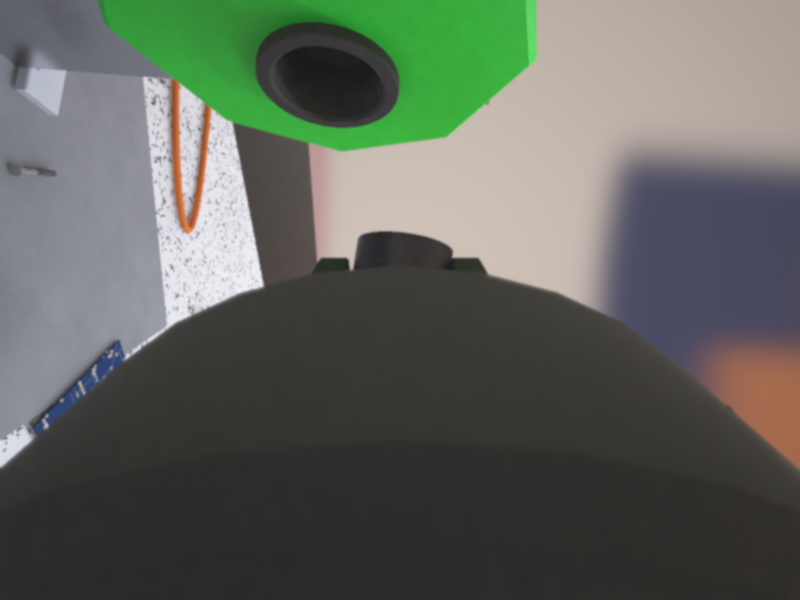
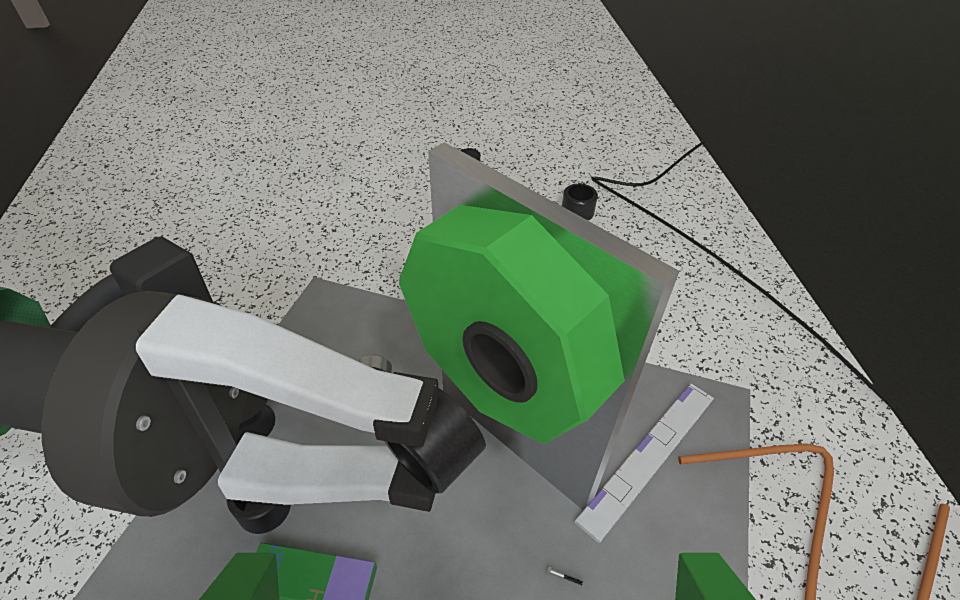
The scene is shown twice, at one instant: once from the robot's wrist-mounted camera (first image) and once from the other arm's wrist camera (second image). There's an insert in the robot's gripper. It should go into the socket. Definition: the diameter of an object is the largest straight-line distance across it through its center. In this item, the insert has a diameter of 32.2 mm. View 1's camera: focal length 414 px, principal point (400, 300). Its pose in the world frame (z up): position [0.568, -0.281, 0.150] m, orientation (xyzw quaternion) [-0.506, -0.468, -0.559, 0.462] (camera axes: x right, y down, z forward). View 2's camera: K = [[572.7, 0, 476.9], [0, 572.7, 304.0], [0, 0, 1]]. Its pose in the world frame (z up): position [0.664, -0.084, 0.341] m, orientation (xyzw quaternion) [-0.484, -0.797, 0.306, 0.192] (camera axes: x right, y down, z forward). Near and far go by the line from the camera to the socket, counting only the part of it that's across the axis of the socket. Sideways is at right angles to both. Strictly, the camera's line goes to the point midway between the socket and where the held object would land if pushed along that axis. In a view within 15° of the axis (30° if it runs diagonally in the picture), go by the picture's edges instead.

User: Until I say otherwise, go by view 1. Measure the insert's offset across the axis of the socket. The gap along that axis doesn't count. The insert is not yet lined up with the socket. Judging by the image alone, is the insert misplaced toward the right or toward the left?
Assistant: Toward the right
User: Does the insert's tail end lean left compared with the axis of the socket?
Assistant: yes
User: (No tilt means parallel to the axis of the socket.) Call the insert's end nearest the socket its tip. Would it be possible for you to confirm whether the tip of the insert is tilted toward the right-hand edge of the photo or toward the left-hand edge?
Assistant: It is tilted toward the right-hand edge.
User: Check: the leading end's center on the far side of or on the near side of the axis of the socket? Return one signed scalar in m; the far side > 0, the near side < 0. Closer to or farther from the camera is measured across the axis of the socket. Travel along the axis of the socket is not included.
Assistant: 0.0161
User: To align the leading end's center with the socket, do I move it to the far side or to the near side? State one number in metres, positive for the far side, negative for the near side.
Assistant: -0.0161
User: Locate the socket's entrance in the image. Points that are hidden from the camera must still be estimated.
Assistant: (329, 89)
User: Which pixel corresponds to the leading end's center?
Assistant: (405, 247)
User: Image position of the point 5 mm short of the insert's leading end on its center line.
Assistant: (403, 261)
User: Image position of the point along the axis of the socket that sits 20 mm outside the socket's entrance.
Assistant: (324, 150)
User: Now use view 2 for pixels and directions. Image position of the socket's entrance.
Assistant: (495, 365)
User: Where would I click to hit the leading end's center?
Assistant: (453, 417)
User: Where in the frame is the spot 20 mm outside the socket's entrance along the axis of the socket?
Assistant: (464, 392)
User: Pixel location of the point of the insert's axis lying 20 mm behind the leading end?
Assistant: (413, 455)
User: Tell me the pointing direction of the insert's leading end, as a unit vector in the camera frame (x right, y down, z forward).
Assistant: [0.68, -0.59, 0.43]
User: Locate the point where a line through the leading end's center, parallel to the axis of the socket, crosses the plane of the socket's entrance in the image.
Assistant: (529, 349)
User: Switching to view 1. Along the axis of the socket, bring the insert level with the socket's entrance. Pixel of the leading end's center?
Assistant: (410, 127)
